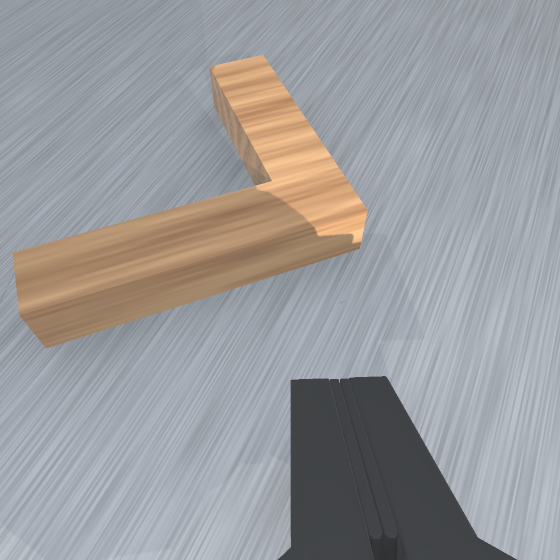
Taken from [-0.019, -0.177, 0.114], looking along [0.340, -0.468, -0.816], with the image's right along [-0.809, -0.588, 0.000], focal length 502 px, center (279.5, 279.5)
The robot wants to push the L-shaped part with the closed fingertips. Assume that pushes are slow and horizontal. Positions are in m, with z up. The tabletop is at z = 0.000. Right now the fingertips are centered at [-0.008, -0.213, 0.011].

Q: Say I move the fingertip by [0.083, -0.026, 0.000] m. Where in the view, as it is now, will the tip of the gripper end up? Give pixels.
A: [141, 188]

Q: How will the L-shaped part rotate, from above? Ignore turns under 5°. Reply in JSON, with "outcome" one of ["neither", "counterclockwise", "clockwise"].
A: {"outcome": "clockwise"}

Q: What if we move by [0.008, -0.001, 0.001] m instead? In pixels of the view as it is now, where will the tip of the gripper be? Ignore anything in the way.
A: [312, 398]
